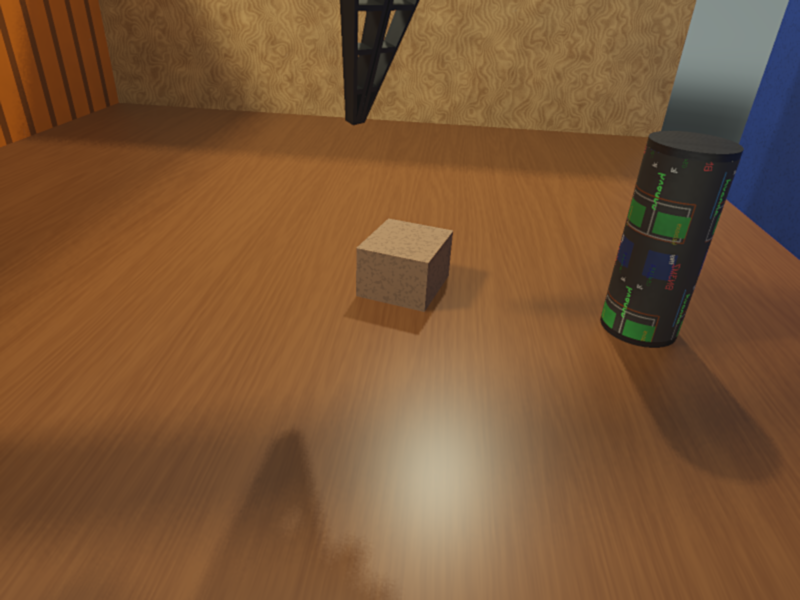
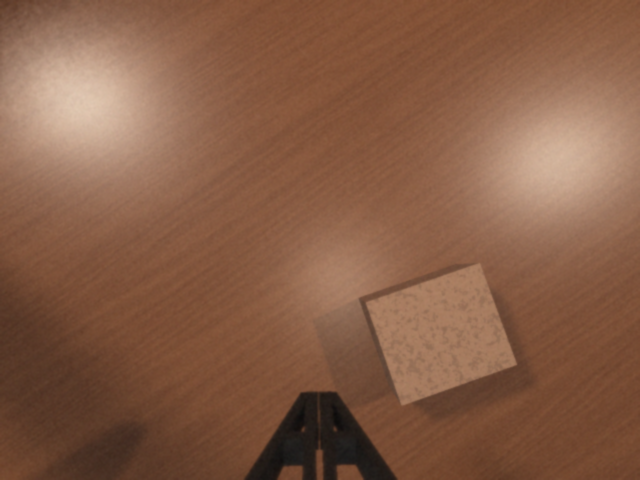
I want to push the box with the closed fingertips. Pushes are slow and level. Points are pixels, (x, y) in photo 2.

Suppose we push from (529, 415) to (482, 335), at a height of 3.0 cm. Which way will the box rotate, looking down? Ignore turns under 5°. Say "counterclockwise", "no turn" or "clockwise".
counterclockwise
